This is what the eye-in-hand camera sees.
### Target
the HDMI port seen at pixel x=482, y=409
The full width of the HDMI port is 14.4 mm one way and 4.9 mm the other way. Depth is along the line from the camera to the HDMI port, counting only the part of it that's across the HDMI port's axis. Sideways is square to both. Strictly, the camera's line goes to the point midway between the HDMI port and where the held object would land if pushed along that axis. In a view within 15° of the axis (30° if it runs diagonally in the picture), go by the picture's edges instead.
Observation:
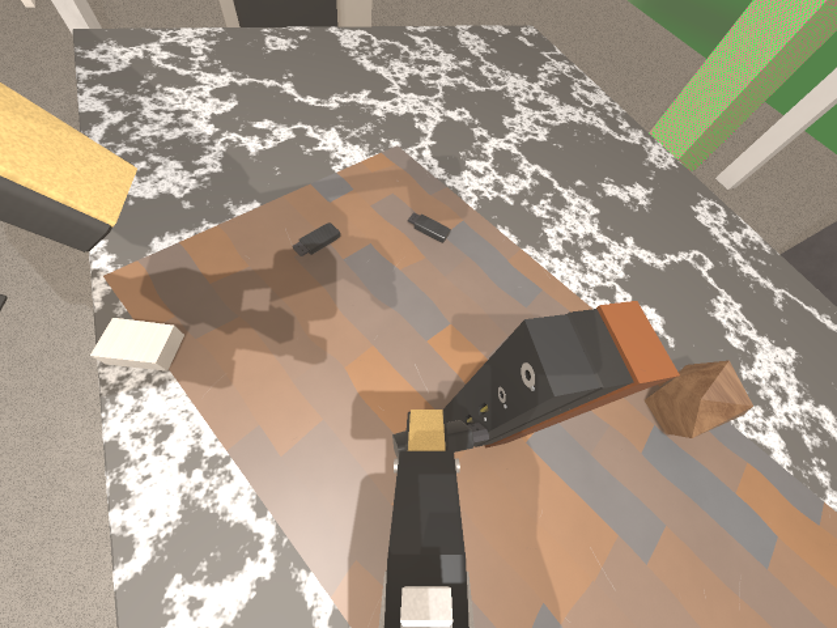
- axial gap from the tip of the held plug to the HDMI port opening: 2 mm
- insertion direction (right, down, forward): [0.96, -0.11, 0.25]
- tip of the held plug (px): (483, 430)

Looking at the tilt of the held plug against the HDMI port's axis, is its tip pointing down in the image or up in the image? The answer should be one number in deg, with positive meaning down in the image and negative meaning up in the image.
0

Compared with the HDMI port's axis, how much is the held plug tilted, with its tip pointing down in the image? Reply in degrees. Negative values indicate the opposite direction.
0

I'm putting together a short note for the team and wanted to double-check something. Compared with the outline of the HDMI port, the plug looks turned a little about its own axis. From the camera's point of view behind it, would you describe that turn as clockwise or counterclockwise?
Clockwise
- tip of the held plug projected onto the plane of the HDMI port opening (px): (487, 429)
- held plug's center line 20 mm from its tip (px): (446, 437)
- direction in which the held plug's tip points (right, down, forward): [0.96, -0.11, 0.25]

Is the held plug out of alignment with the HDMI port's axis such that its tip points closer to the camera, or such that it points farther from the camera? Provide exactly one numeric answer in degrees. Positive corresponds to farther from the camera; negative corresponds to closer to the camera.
0
